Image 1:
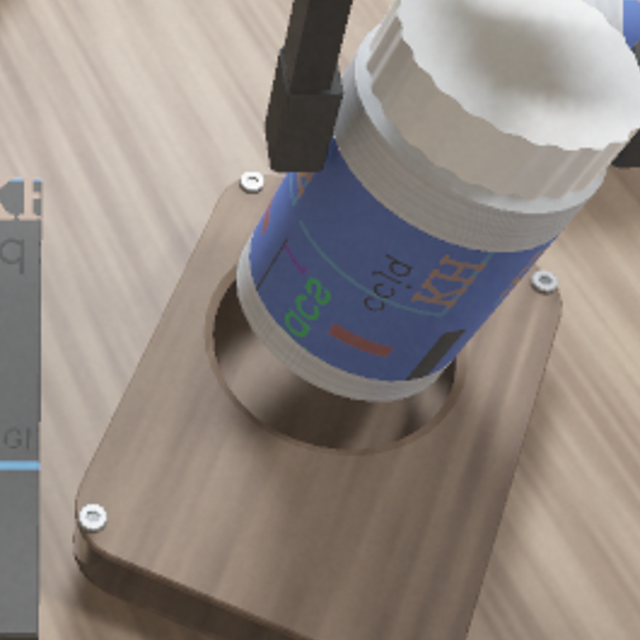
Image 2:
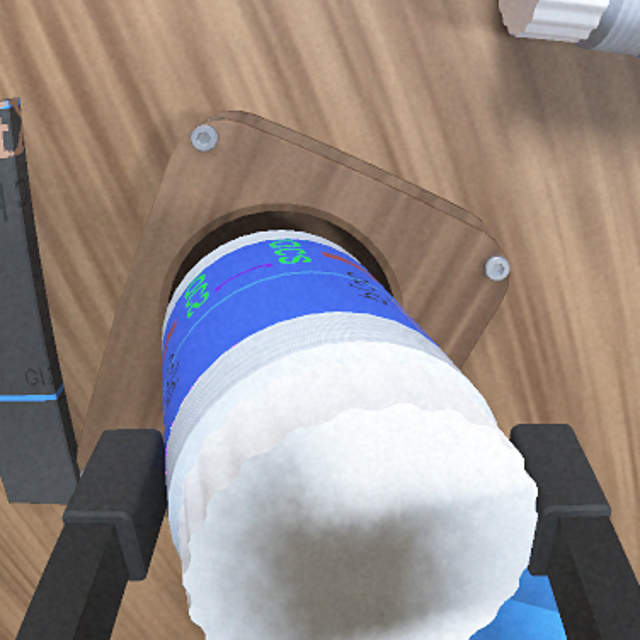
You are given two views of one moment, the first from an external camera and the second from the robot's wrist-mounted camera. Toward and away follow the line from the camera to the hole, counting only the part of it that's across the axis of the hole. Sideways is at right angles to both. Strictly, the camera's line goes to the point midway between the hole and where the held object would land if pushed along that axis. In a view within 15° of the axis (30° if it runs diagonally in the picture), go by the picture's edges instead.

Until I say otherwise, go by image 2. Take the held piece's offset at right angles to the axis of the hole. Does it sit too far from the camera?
No.

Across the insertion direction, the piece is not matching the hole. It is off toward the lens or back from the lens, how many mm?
Toward the lens, 1.1 mm.

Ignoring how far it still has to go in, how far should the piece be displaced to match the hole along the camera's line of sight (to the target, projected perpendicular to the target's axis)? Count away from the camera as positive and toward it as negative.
+1.1 mm

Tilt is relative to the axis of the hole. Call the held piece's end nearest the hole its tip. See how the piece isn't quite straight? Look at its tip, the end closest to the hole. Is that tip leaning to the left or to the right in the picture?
Left

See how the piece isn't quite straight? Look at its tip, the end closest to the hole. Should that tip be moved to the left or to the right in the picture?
Right

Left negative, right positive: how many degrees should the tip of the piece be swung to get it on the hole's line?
13°

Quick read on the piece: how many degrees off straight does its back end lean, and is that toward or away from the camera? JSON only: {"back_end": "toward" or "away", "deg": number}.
{"back_end": "toward", "deg": 5}

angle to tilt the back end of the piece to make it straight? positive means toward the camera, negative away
-5°

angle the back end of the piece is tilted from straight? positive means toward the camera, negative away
+5°
